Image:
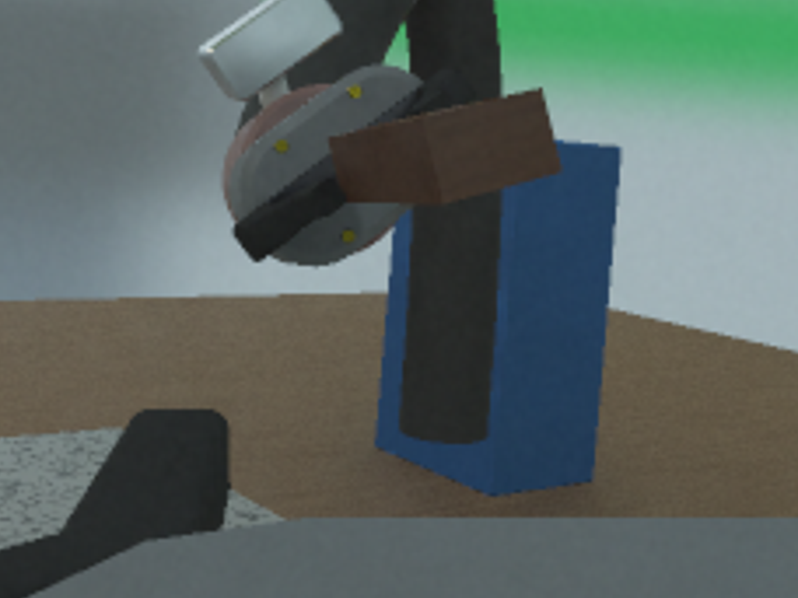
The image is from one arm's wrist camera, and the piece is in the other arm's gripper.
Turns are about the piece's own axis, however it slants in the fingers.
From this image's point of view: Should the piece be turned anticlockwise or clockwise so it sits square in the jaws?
Anticlockwise
